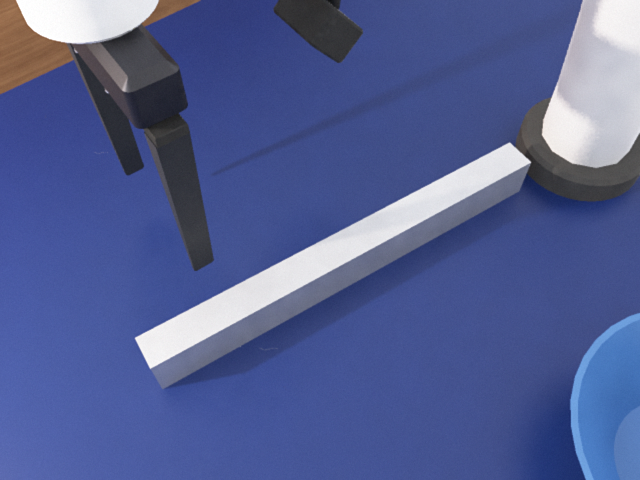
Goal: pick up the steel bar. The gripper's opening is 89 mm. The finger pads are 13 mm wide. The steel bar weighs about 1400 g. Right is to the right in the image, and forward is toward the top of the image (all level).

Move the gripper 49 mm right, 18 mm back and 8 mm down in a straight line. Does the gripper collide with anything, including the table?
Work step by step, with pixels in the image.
Path of the gripper's tip: [167, 215] to [245, 247]
Height above the table: 33 mm to 25 mm
After 25 mm, a finger hits the steel bar at [233, 286].
Answer: Yes.
